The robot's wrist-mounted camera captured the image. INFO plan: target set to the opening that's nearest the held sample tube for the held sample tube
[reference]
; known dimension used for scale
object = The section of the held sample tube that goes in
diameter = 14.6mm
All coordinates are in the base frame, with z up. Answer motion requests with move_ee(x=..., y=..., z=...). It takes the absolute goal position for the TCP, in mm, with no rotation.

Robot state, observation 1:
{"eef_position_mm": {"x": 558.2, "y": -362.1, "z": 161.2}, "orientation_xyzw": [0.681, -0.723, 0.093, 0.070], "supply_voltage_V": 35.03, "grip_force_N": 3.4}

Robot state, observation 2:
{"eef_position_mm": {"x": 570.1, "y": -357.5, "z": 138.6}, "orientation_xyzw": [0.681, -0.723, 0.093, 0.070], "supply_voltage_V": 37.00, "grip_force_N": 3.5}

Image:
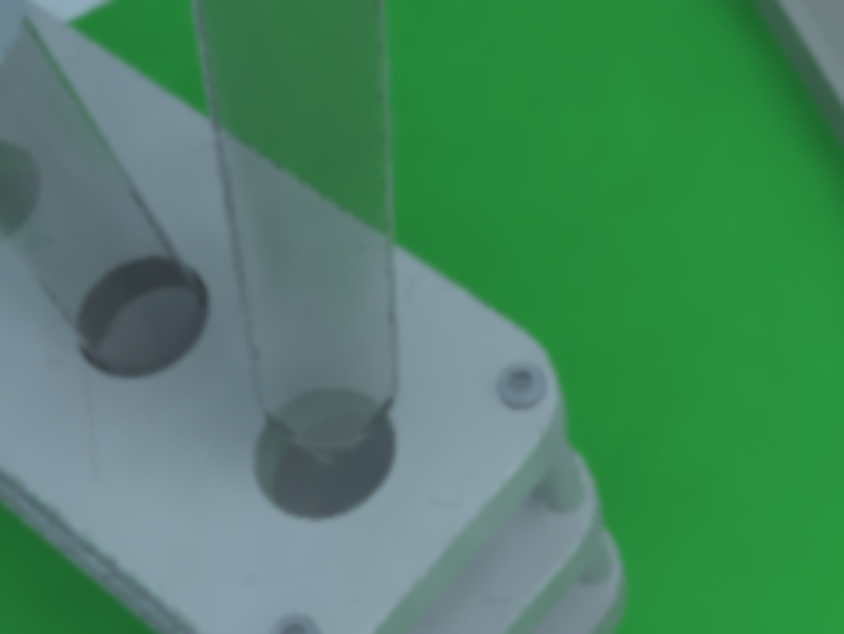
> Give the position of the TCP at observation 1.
{"x": 558.2, "y": -362.1, "z": 161.2}
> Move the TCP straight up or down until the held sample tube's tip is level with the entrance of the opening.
move_ee(x=570.1, y=-357.5, z=138.0)
